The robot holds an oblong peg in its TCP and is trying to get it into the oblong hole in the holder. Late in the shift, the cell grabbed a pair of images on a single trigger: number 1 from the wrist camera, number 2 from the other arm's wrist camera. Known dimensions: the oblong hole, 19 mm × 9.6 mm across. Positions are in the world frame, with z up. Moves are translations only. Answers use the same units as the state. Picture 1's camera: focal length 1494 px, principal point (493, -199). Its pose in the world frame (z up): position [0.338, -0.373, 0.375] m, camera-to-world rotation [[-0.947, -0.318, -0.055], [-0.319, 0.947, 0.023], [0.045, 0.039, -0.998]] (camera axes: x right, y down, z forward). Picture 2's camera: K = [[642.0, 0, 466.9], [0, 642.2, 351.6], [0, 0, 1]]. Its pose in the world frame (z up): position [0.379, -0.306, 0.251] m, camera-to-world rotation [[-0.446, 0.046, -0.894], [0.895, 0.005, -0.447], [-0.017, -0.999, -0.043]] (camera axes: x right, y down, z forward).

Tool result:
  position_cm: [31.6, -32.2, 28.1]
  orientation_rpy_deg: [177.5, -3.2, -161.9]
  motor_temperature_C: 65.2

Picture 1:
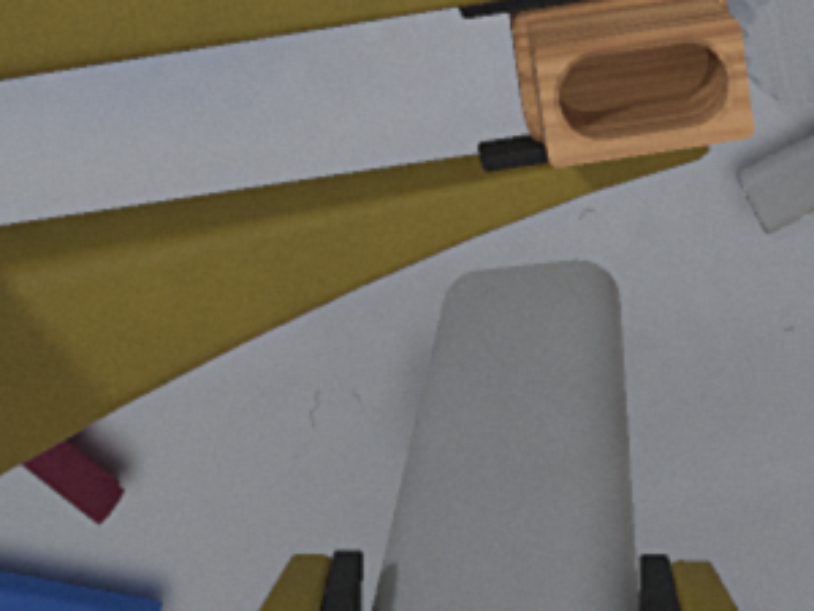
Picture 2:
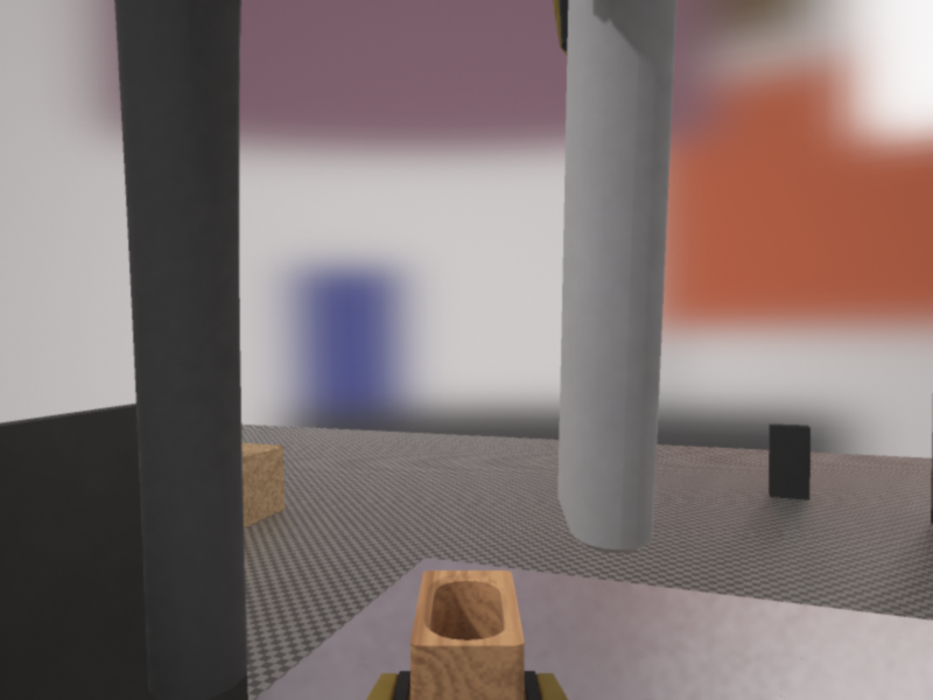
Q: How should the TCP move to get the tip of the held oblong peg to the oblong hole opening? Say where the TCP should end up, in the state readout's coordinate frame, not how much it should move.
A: [30.8, -34.2, 26.5]
